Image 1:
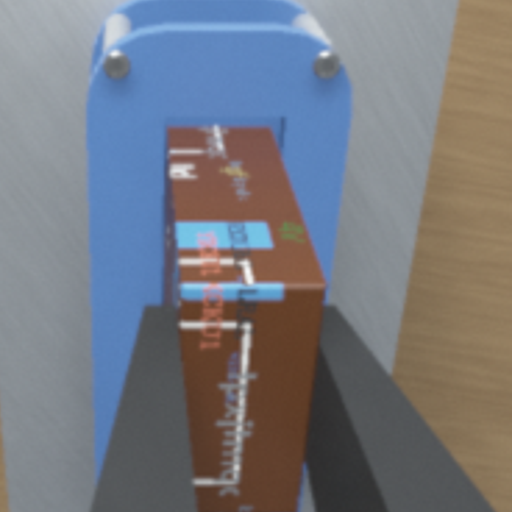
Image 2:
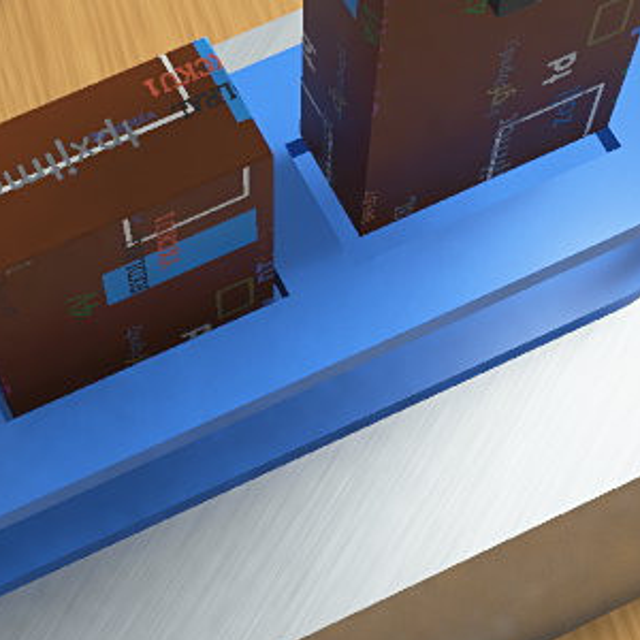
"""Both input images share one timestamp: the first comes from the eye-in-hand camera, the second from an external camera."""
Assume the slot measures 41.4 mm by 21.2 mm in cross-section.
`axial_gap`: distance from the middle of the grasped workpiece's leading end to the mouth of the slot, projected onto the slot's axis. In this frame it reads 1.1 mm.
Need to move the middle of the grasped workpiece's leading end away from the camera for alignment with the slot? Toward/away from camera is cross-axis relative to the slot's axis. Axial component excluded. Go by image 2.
No
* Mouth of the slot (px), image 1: [219, 225]
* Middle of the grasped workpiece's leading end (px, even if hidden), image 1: [213, 224]
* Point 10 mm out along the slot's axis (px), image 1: [224, 249]
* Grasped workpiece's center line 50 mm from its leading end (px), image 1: [238, 376]
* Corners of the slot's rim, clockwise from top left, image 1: [164, 117], [285, 117], [267, 320], [161, 320]
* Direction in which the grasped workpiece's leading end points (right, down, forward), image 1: [0.00, -0.54, 0.84]
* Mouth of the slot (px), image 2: [452, 145]
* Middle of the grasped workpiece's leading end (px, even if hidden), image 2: [453, 132]
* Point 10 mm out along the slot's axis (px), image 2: [460, 103]
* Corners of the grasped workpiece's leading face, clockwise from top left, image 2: [303, 136], [540, 34], [602, 127], [361, 235]
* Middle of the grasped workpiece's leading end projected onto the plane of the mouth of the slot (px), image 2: [452, 137]
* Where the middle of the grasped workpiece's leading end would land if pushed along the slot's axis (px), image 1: [213, 222]
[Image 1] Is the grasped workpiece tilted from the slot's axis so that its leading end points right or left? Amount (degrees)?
Right, 0.2 degrees
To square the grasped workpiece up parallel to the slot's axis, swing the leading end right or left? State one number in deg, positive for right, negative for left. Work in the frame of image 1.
-0.2
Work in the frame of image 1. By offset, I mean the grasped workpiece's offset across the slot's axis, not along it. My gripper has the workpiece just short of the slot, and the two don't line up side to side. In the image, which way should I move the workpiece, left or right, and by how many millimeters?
Right, 1.1 mm
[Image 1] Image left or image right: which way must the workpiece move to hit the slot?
Image right
